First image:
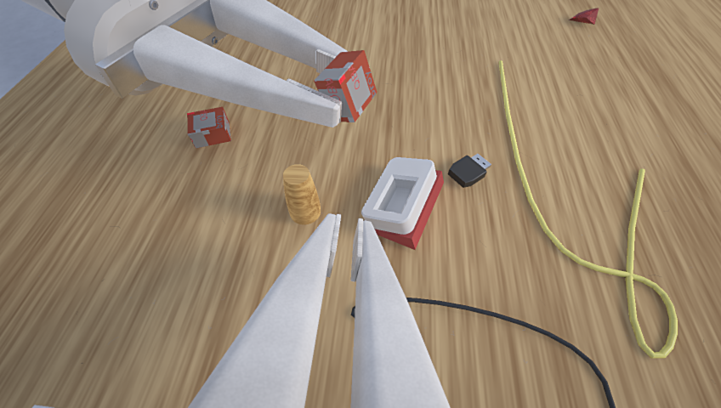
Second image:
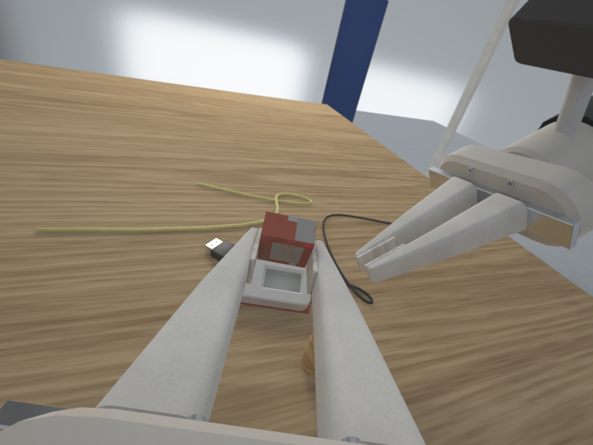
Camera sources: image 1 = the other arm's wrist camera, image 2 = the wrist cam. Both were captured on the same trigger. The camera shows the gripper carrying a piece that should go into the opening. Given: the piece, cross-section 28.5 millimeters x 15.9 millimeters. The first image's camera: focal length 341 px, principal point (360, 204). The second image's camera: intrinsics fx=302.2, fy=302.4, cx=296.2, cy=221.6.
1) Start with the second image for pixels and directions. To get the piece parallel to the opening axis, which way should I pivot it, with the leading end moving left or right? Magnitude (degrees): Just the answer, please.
0°

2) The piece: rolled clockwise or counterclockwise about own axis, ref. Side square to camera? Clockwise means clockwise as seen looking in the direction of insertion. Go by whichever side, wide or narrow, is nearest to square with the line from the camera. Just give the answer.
Counterclockwise

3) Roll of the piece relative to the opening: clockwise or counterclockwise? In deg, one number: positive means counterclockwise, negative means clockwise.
-1

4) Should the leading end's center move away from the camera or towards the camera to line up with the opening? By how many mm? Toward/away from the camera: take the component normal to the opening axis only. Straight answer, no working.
Away, 15.0 mm

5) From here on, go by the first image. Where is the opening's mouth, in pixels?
(396, 193)

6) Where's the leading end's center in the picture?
(354, 107)

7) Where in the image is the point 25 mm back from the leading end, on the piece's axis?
(339, 66)

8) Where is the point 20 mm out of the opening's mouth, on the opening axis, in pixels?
(389, 171)

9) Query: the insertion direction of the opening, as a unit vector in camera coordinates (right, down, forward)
[0.30, 0.65, 0.69]

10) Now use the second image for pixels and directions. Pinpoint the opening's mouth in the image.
(283, 279)

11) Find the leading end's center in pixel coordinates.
(282, 252)

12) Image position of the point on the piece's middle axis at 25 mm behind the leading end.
(289, 228)

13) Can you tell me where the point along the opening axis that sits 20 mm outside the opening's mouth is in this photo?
(287, 267)

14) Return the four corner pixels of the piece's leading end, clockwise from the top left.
(261, 237), (307, 245), (304, 268), (256, 259)

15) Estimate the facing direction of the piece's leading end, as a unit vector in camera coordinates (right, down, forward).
[-0.18, 0.59, 0.79]

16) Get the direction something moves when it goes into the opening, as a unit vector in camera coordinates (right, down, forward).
[-0.18, 0.59, 0.79]

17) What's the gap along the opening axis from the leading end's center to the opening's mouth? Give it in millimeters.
62.0 mm

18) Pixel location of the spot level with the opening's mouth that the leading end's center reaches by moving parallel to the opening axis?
(271, 294)

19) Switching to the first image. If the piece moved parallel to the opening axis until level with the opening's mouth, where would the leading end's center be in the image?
(382, 182)
